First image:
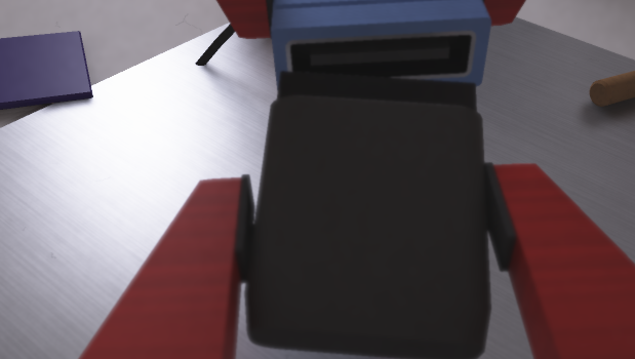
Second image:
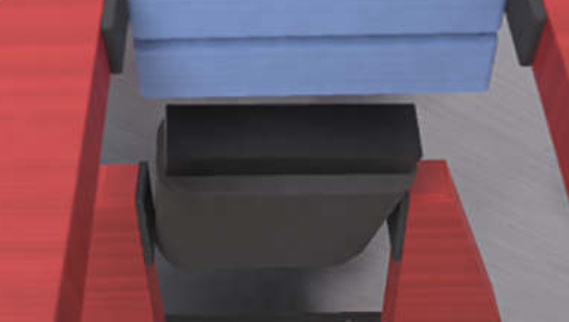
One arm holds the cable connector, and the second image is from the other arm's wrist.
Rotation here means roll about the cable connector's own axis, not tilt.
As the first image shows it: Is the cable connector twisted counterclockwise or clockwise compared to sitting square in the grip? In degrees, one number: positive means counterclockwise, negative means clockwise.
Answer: -2
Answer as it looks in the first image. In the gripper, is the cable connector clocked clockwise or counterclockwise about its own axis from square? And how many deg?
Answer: 2 degrees clockwise
